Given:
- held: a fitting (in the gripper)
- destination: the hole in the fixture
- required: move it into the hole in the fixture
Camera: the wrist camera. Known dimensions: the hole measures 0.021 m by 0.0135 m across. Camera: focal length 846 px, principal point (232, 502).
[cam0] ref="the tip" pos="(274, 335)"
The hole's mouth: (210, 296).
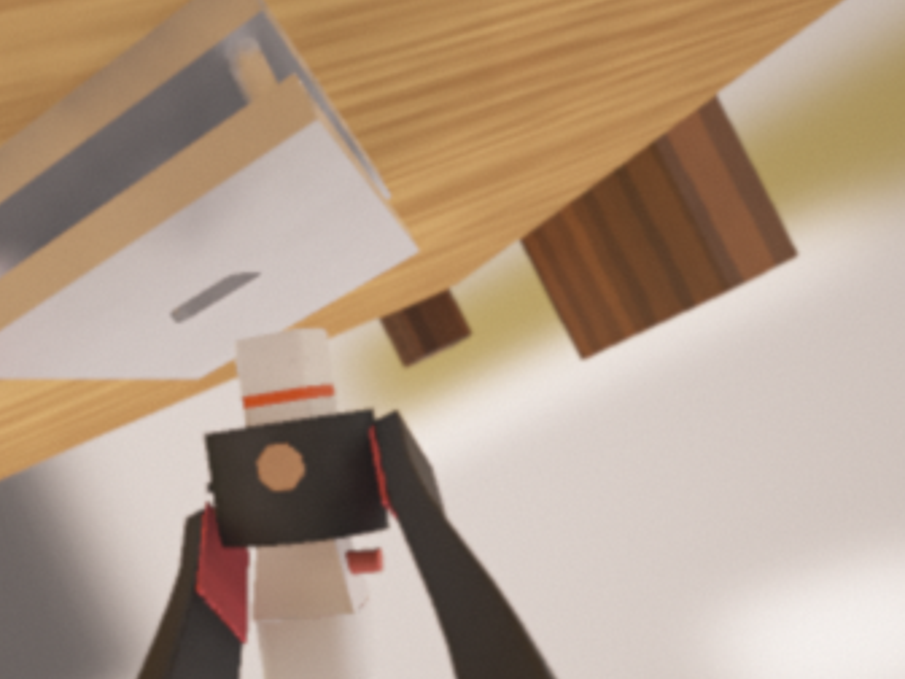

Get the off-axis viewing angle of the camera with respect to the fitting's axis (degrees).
84.0°
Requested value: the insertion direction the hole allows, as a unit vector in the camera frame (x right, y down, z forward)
[-0.45, -0.89, 0.02]
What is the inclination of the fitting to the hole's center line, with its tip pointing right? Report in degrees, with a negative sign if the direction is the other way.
18.5
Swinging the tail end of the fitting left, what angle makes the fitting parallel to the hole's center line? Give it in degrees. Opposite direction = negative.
-18.5
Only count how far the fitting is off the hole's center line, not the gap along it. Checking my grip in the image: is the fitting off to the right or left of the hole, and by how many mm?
Right, 7.6 mm
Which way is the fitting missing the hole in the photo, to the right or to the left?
It's missing it to the right.
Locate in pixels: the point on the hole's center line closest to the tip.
(242, 359)
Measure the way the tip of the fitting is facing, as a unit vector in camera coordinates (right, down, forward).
[-0.15, -0.99, -0.08]
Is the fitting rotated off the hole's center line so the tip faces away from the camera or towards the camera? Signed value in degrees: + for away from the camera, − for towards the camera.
-3.9
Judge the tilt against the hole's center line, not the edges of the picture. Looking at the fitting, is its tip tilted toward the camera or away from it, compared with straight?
toward
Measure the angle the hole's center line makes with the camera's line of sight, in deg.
76.1°
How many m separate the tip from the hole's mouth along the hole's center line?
0.0142 m
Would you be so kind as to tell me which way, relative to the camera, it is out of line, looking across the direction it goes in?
Toward the camera
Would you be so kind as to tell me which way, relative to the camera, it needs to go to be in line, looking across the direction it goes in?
Away from the camera
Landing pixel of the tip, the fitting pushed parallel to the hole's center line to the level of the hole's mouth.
(241, 270)
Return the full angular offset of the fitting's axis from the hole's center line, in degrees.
18.9°
